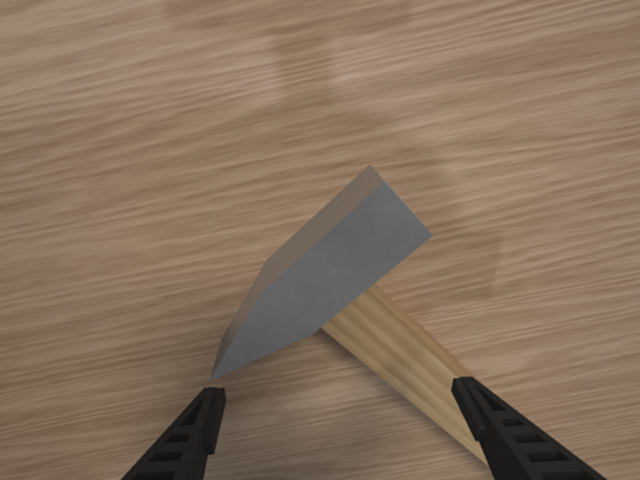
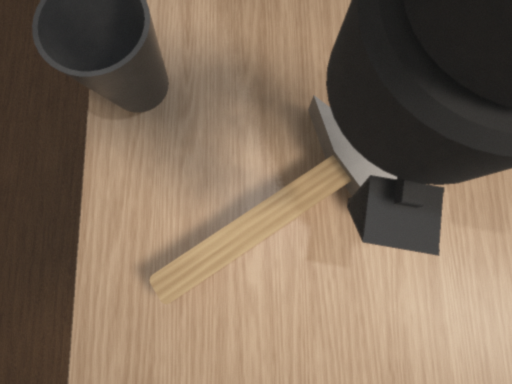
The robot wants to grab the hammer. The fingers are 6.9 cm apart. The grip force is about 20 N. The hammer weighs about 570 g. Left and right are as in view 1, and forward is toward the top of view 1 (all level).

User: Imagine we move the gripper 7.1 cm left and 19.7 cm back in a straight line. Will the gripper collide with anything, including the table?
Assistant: Yes
